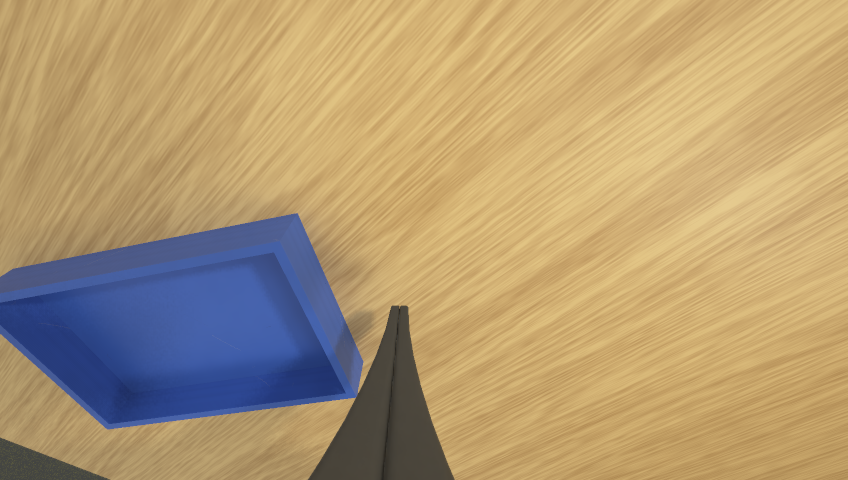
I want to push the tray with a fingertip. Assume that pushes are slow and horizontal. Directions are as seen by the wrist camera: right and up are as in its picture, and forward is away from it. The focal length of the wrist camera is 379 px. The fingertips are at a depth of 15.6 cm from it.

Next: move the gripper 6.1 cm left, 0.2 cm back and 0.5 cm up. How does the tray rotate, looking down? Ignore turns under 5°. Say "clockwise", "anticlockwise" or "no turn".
anticlockwise

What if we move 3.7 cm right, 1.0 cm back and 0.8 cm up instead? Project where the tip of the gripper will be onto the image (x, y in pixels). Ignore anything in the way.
(494, 297)

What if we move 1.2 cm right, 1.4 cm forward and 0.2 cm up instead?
(427, 303)

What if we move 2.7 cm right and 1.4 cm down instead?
(466, 348)

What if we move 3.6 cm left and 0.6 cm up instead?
(313, 297)
